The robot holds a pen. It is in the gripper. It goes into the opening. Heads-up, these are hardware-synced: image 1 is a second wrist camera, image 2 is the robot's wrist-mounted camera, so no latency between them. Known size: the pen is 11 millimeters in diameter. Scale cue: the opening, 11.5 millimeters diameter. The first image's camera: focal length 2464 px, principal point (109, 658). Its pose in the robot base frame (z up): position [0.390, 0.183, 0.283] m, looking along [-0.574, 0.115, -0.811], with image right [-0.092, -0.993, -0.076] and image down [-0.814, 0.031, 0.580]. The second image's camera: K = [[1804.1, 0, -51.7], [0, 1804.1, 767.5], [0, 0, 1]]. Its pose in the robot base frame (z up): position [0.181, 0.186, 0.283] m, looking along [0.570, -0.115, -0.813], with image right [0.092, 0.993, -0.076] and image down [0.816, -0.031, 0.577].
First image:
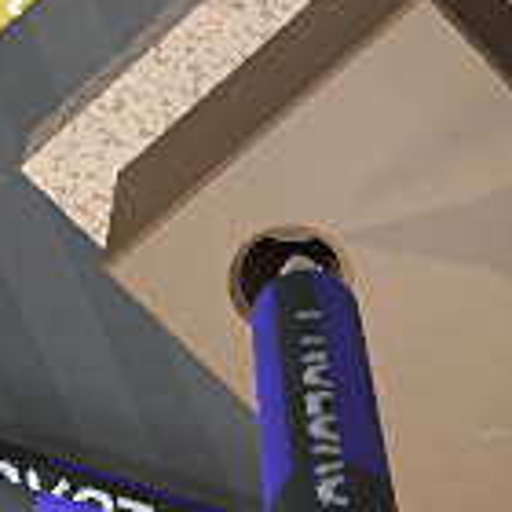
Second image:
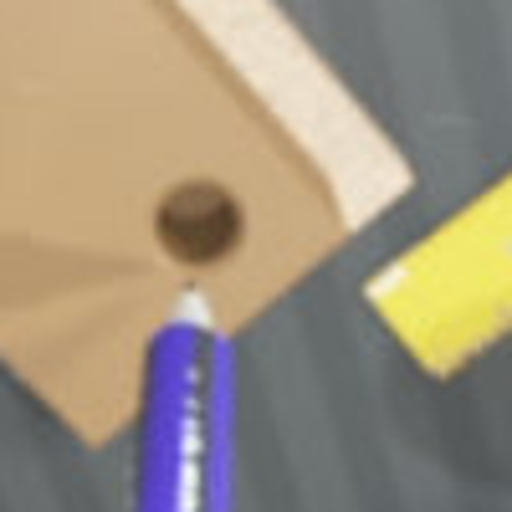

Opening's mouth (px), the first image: (290, 282)
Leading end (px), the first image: (297, 255)
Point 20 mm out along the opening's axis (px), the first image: (287, 370)
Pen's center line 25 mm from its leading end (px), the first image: (308, 338)
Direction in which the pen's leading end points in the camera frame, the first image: [0.02, -0.47, 0.88]
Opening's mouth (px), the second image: (195, 228)
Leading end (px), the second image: (189, 284)
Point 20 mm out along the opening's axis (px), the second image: (201, 280)
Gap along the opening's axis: 5.4 mm
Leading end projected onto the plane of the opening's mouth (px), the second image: (188, 270)
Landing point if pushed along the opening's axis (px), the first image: (297, 233)
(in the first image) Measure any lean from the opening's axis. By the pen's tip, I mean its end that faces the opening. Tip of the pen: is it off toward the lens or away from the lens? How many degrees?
Away from the lens, 7°
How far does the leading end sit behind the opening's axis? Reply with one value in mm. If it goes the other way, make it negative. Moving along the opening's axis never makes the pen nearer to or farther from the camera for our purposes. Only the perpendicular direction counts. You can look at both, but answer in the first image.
-6.0
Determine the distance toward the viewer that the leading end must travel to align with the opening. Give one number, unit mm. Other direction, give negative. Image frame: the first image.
-6.0
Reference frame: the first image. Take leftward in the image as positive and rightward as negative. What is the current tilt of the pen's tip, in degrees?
3°
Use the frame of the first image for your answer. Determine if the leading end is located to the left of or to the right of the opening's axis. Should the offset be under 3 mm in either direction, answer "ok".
ok
